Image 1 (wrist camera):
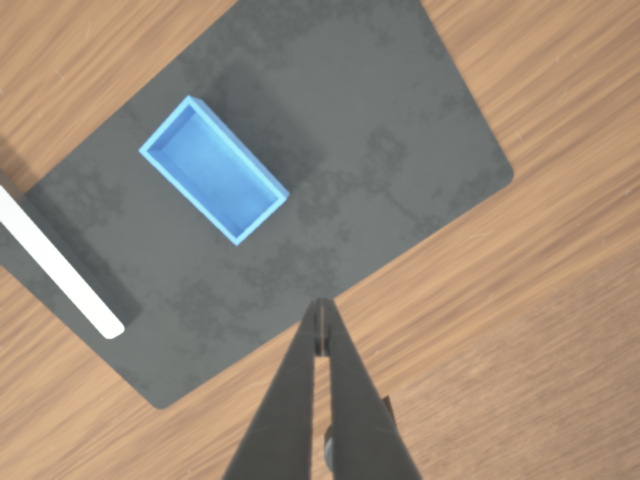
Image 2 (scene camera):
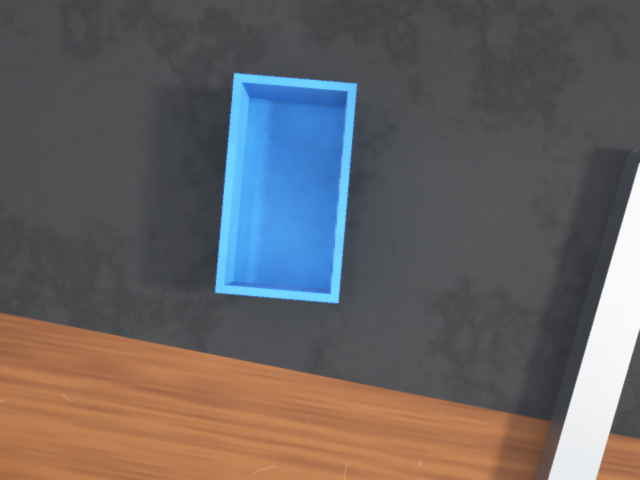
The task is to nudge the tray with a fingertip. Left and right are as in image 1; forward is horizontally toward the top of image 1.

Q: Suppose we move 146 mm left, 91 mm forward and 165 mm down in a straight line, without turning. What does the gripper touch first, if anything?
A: The tray
